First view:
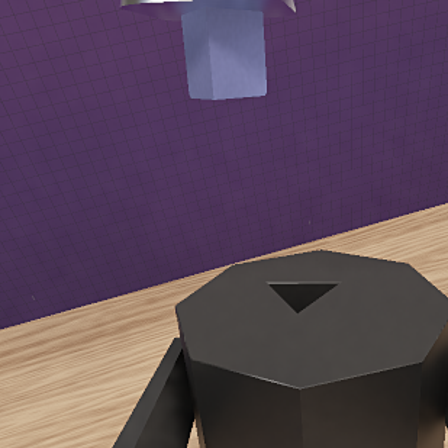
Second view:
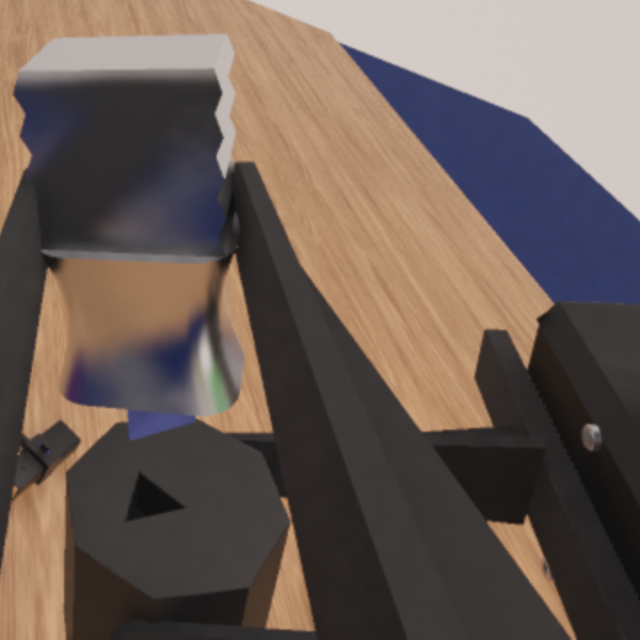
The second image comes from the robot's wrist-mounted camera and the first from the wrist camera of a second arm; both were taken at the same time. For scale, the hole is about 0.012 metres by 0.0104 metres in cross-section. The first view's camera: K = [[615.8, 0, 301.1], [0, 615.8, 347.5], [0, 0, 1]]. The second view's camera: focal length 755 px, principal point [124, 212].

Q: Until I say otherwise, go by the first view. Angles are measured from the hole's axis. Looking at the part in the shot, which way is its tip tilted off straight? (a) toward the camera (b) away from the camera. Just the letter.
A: a
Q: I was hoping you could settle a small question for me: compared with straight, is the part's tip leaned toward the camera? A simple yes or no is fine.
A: Yes
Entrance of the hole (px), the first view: [301, 292]
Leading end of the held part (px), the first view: [223, 97]
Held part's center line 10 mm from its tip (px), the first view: [216, 14]
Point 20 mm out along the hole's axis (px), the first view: [295, 168]
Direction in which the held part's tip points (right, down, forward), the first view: [0.04, 0.91, 0.41]
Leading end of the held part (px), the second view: [156, 418]
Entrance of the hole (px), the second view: [150, 499]
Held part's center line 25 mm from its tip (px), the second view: [145, 288]
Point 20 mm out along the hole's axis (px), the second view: [157, 422]
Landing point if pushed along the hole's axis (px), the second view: [144, 540]
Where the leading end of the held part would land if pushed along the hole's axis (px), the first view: [244, 294]
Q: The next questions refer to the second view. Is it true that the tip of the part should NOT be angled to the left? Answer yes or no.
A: no
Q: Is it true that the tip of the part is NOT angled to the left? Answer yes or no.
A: yes
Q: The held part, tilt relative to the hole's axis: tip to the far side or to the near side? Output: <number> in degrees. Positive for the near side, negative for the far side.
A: 1
